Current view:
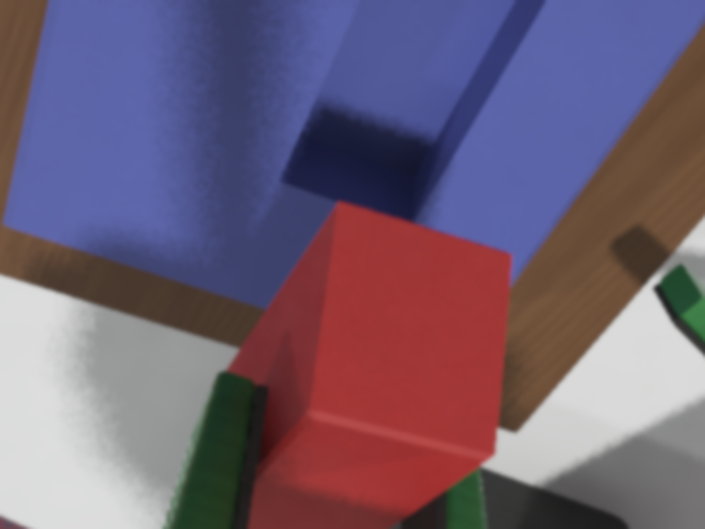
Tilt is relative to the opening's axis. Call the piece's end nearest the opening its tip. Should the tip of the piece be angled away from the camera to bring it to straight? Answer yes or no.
yes
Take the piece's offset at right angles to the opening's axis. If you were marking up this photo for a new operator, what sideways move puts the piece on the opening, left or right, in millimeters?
Right, 5.0 mm
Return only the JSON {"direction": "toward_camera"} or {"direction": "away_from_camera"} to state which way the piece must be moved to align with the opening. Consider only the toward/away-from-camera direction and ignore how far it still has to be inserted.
{"direction": "toward_camera"}
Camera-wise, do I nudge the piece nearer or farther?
nearer
